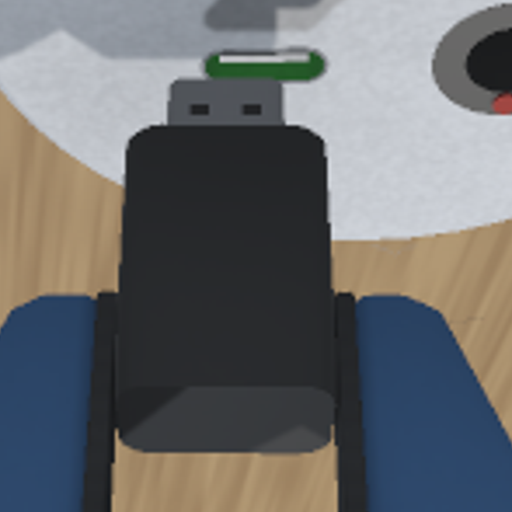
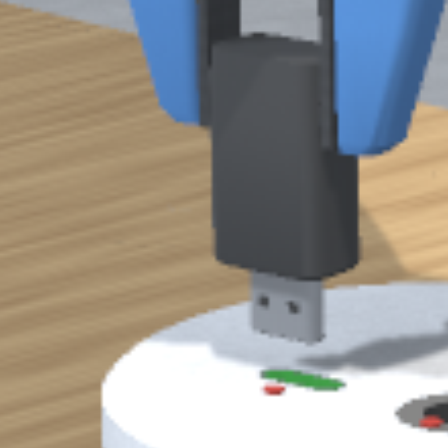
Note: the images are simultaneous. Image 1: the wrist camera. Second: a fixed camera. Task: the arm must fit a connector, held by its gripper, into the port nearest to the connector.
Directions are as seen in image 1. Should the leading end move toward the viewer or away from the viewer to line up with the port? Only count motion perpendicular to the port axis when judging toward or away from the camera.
away
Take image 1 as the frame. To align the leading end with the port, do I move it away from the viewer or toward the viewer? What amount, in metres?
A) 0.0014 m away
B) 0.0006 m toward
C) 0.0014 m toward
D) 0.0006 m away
A
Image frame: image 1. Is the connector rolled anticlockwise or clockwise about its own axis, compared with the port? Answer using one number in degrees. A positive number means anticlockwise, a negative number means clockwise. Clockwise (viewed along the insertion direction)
-2
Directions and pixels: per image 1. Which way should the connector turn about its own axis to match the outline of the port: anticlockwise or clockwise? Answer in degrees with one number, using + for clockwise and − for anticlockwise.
-2
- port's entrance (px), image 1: (264, 66)
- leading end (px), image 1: (226, 87)
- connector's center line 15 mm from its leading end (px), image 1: (225, 252)
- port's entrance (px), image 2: (302, 379)
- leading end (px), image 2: (287, 335)
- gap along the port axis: 0.0035 m
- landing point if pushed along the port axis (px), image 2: (288, 370)
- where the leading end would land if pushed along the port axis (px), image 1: (226, 53)
